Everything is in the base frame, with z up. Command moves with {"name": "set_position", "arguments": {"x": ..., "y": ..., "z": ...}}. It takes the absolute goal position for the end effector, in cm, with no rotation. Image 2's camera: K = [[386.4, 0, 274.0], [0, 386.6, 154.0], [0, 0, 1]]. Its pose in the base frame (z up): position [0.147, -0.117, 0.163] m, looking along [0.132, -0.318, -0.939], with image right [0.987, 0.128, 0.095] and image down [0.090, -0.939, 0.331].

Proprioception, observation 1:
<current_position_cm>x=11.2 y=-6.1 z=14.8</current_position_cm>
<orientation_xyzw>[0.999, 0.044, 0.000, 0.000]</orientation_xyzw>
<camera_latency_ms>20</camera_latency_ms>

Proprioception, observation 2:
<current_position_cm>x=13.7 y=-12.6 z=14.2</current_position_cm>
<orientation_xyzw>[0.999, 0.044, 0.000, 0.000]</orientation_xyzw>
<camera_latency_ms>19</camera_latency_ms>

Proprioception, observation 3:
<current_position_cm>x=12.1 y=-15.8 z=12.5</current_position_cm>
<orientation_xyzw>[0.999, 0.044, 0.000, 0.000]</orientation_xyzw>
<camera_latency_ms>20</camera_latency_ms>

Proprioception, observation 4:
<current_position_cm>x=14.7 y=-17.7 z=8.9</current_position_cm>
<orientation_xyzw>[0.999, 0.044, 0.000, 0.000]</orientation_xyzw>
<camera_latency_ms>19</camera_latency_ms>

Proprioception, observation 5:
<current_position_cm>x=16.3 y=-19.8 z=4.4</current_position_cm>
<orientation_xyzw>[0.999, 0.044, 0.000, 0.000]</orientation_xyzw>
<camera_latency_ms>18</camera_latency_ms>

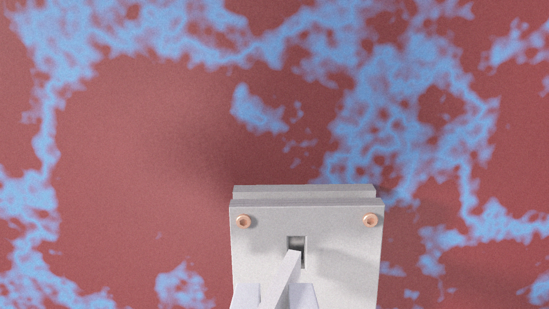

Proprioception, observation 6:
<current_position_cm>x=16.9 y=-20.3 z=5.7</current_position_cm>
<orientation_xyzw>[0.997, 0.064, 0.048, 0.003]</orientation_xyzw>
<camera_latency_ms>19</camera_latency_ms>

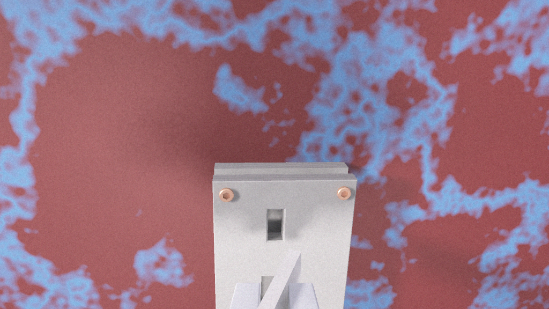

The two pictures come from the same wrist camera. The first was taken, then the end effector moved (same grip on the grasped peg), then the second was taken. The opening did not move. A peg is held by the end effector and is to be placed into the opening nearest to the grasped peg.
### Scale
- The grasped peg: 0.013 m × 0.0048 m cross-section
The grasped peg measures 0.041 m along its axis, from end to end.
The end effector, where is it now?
x=16.9 y=-20.3 z=5.7
